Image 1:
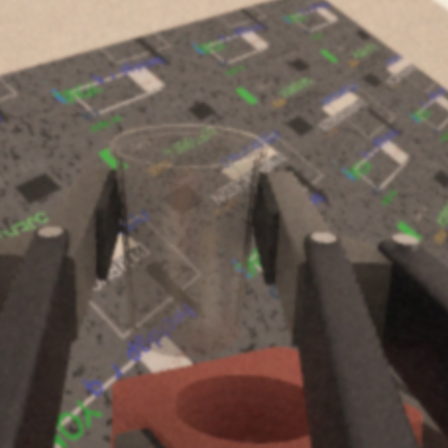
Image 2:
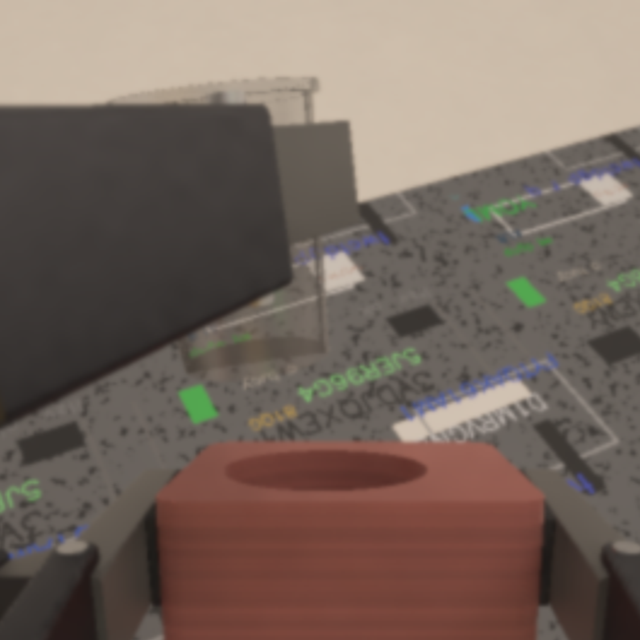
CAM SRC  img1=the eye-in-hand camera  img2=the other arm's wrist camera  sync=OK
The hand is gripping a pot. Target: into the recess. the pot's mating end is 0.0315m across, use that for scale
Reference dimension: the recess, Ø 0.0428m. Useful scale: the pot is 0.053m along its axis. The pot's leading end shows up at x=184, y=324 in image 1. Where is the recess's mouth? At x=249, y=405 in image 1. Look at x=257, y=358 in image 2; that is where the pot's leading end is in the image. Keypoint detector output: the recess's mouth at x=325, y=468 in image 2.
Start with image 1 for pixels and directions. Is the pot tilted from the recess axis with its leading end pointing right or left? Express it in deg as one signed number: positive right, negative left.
-1
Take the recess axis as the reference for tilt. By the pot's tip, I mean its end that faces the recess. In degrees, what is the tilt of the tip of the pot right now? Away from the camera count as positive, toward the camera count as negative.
+13°
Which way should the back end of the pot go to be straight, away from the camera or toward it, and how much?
Away from the camera, 13 degrees.
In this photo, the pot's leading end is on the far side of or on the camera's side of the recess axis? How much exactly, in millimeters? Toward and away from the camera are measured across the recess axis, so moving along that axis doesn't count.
0.5 mm to the far side
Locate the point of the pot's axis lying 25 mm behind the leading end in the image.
x=186, y=243
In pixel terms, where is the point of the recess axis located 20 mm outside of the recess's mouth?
x=250, y=335
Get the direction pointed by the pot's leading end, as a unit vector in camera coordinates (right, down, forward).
[-0.01, 0.96, 0.29]
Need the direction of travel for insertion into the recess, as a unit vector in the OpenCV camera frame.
[-0.01, 1.00, 0.06]
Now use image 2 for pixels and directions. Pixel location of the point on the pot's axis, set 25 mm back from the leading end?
x=238, y=241
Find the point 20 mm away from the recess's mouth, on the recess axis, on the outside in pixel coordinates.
x=324, y=372
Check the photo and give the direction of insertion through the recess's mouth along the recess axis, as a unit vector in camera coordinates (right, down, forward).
[0.00, 0.98, 0.20]
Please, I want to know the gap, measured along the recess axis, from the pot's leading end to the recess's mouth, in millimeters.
22.2
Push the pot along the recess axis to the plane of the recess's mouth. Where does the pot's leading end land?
x=259, y=458
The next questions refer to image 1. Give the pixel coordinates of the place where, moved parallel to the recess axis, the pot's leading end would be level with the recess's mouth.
x=184, y=401
